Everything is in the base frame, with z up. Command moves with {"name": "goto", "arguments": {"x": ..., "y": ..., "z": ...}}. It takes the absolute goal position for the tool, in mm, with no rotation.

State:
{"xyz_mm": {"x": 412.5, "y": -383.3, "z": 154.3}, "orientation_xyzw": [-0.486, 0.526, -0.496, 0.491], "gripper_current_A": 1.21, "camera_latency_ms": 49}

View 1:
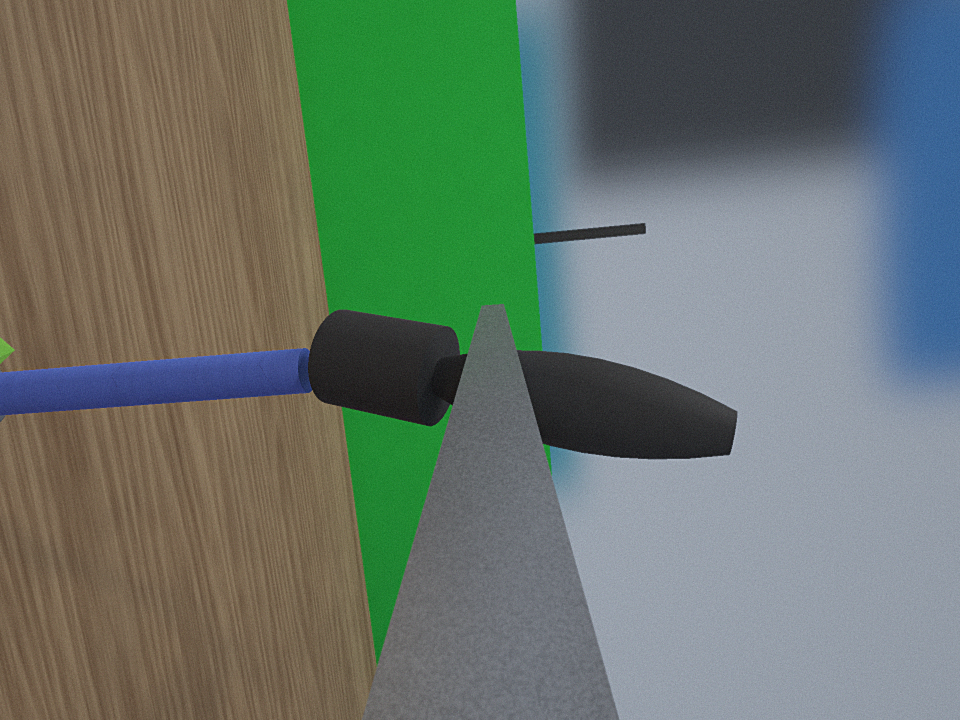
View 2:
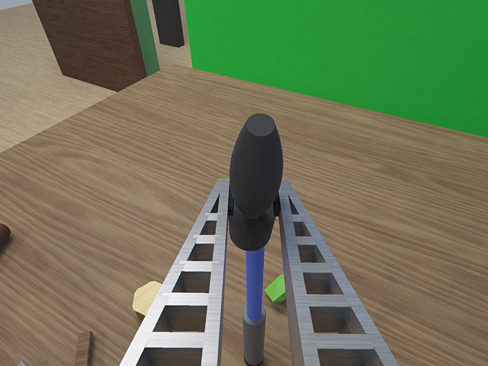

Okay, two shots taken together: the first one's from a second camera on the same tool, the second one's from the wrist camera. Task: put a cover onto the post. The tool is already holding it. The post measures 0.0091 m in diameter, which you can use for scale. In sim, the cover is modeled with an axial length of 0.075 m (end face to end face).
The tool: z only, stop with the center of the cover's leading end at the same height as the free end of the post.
{"name": "goto", "arguments": {"x": 412.5, "y": -383.3, "z": 147.8}}
